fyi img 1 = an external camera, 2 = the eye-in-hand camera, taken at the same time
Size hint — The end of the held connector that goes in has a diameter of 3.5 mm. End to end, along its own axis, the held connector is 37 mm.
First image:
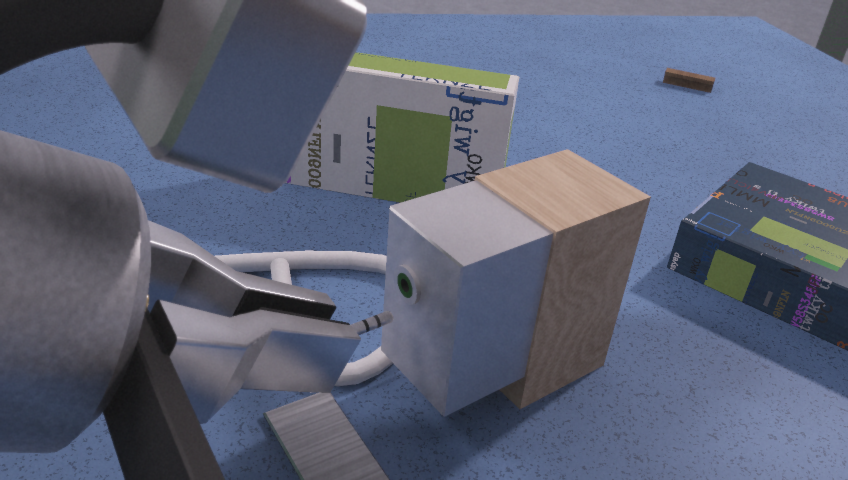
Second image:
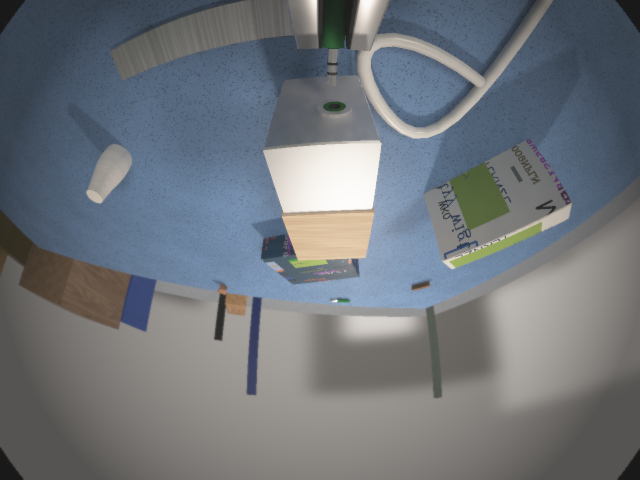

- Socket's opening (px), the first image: [404, 285]
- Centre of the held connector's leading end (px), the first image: [391, 315]
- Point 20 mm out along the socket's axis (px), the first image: [341, 308]
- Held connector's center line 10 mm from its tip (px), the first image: [359, 328]
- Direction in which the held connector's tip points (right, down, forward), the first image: [0.86, -0.29, 0.42]
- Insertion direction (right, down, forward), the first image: [0.81, -0.27, 0.52]
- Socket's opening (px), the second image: [334, 106]
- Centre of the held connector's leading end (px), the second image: [331, 85]
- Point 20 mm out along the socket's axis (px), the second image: [331, 48]
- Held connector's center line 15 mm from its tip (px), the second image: [333, 44]
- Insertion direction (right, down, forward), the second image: [0.08, 0.50, 0.86]
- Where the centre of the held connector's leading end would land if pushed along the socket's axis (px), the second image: [332, 95]
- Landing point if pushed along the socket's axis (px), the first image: [403, 311]
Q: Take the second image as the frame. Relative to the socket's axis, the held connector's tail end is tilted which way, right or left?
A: Right
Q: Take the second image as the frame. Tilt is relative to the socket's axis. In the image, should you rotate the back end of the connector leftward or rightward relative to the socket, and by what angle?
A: Leftward, 5°
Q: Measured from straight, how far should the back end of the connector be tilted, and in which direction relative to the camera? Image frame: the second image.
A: 5°, toward the camera
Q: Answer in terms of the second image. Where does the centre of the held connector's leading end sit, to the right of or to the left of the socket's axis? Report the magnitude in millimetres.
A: 0 mm
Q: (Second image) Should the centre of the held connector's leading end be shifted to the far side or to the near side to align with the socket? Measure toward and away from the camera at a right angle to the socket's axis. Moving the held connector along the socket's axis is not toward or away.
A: Near side
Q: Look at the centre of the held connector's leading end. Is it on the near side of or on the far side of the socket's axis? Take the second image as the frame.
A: Far side
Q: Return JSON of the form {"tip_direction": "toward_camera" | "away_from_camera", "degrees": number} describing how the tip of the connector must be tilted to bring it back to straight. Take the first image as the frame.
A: {"tip_direction": "away_from_camera", "degrees": 7}
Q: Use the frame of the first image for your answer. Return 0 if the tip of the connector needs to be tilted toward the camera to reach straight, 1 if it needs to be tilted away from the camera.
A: 1
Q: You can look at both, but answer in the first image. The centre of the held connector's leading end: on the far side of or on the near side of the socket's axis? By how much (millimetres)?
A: 6 mm to the far side
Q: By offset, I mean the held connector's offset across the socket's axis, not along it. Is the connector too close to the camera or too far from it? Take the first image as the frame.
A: Too far
